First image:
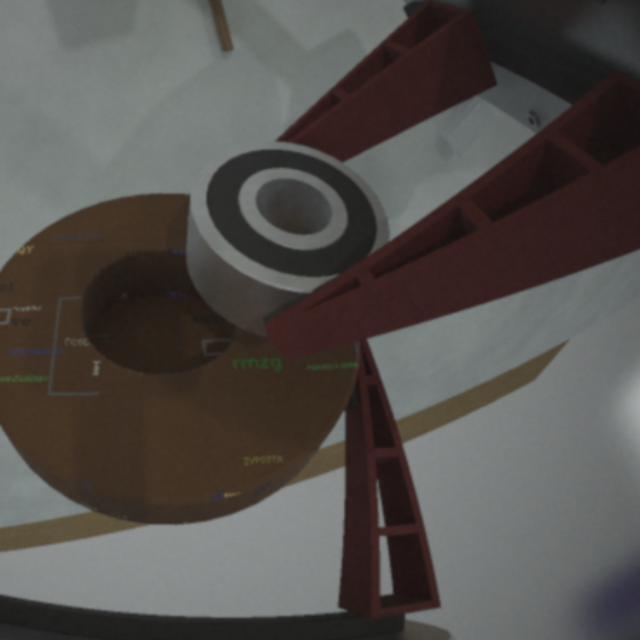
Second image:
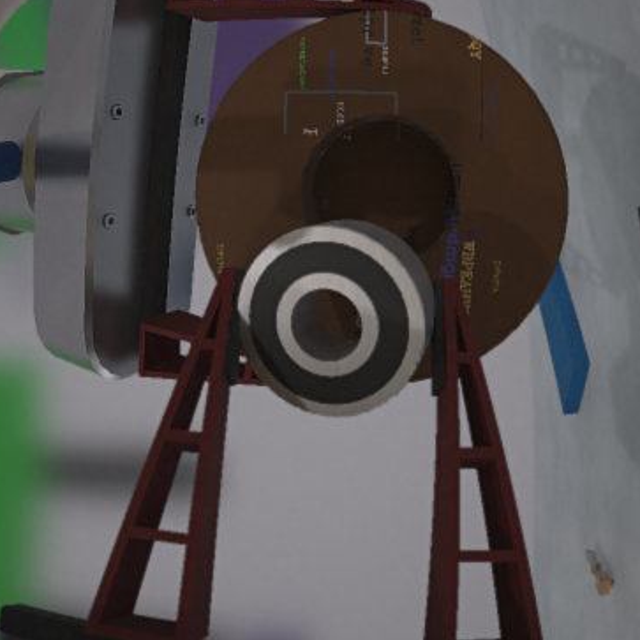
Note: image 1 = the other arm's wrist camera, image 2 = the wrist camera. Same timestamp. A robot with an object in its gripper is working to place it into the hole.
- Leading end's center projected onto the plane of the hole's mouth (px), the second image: (357, 290)
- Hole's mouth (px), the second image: (379, 194)
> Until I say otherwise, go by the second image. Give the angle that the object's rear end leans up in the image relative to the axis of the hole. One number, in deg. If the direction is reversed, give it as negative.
0
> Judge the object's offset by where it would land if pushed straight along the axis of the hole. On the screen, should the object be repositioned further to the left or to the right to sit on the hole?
It should be repositioned further to the right.
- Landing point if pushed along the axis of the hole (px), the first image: (263, 315)
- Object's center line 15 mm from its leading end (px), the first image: (292, 211)
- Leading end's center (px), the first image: (277, 258)
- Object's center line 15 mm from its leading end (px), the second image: (328, 323)
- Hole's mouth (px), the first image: (161, 305)
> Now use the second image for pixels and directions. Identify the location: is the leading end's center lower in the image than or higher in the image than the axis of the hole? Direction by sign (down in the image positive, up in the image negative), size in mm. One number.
25.5
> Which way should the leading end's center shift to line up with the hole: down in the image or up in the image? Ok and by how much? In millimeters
Up, 25.5 mm
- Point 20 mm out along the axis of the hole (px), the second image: (373, 197)
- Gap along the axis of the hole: 19.7 mm
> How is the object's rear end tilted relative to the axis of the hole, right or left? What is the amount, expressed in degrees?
Left, 8°
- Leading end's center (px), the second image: (348, 307)
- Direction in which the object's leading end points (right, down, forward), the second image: [0.37, -0.21, 0.91]
